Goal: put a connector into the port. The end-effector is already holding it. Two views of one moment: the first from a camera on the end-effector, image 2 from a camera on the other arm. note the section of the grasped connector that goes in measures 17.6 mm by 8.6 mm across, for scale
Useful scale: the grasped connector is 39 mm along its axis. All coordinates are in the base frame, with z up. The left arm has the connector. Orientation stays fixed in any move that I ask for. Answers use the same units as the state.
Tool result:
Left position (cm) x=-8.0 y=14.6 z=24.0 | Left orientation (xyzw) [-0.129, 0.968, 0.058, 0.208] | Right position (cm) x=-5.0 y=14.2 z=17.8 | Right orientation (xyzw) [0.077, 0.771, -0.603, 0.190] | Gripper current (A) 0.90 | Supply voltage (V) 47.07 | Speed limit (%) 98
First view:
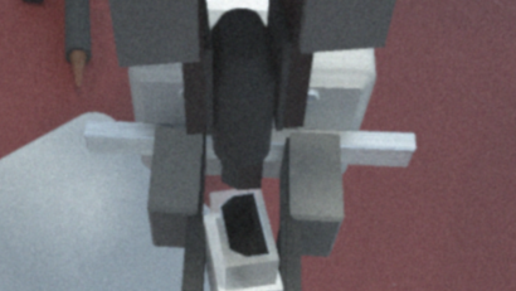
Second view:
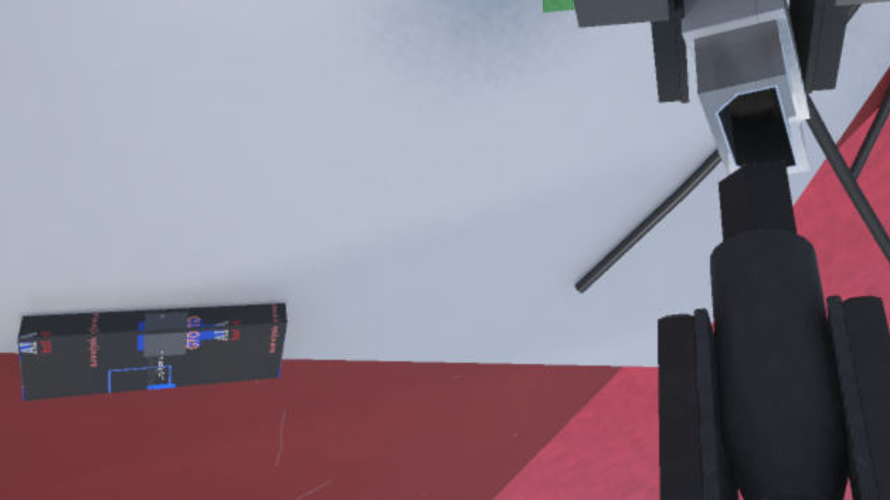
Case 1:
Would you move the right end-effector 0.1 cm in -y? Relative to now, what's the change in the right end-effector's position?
x=0.0 y=-0.1 z=0.0
